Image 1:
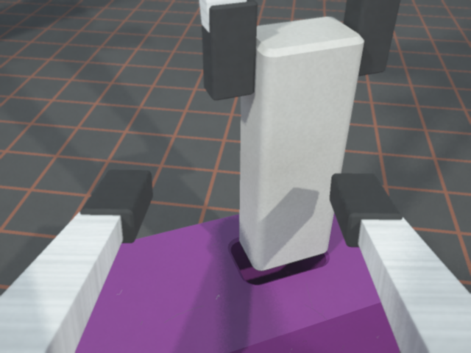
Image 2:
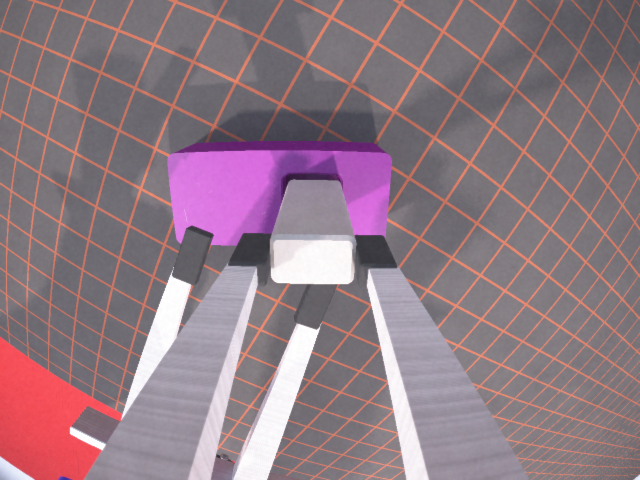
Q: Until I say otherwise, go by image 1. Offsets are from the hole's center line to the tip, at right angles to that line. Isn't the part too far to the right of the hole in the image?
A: Yes
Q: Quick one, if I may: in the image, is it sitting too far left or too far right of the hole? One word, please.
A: right
